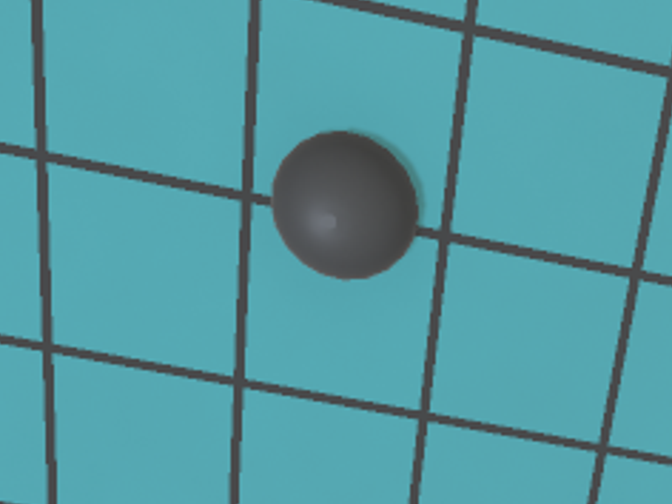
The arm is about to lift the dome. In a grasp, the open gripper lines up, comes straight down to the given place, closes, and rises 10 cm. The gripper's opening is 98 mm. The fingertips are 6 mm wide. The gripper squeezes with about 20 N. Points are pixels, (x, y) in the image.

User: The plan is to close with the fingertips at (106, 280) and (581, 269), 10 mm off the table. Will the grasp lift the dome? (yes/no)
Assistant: no
